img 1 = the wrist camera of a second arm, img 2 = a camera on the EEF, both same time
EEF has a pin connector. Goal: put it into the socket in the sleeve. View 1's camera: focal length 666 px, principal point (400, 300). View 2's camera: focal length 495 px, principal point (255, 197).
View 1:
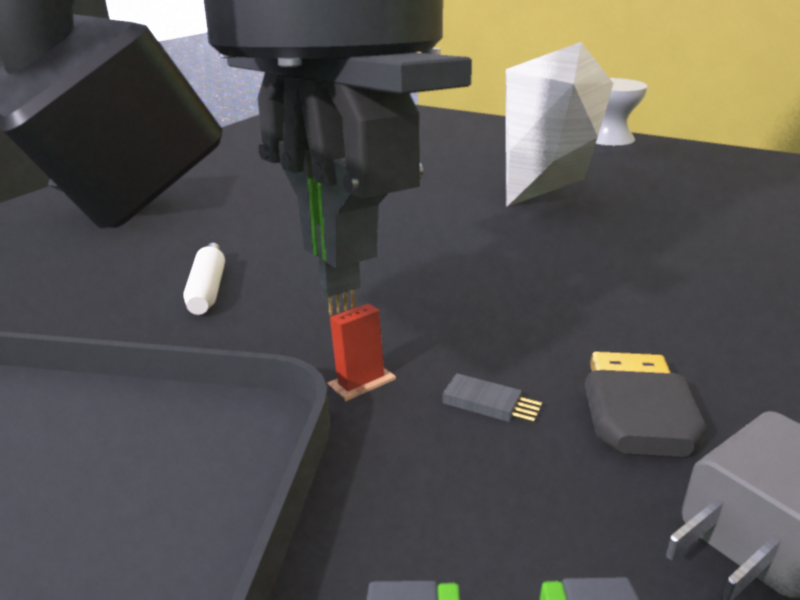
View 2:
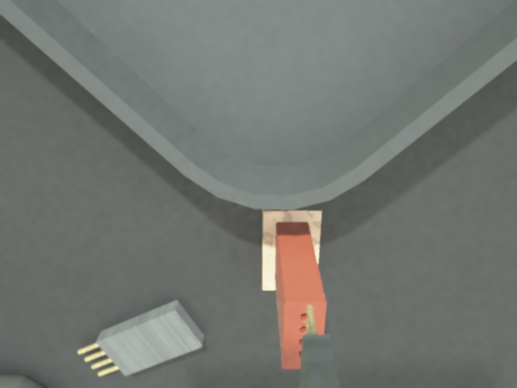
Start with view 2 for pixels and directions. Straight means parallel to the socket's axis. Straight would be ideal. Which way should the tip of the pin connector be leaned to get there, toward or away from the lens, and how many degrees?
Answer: Away from the lens, 3°
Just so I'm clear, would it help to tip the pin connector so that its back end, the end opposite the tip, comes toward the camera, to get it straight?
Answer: Yes
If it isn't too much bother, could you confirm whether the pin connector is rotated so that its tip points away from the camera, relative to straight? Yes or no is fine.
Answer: No
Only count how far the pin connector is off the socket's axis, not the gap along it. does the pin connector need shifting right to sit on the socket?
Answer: no
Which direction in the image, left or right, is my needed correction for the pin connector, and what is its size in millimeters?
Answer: Left, 0.9 mm
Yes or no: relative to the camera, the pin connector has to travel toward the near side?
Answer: No
